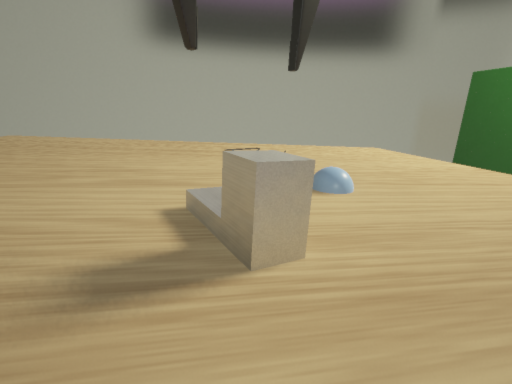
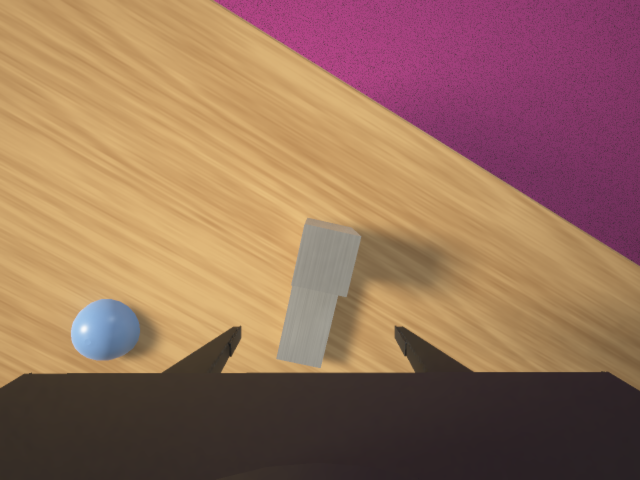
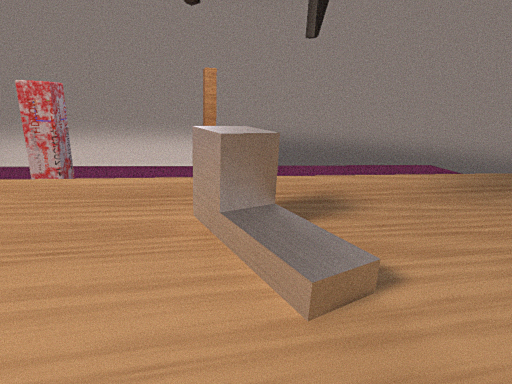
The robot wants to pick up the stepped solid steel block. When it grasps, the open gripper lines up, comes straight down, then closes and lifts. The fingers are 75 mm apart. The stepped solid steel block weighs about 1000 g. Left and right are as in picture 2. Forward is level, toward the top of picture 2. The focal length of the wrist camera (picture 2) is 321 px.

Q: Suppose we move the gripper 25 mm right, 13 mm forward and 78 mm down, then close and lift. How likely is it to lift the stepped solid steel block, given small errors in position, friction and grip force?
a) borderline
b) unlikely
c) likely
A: b

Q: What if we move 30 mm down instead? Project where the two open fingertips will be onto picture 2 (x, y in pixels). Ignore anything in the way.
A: (253, 310) and (382, 310)

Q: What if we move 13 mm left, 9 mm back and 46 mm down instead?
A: (238, 315) and (356, 315)

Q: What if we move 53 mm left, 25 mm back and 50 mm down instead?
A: (180, 336) and (294, 336)

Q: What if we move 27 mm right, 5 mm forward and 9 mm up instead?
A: (295, 329) and (458, 329)
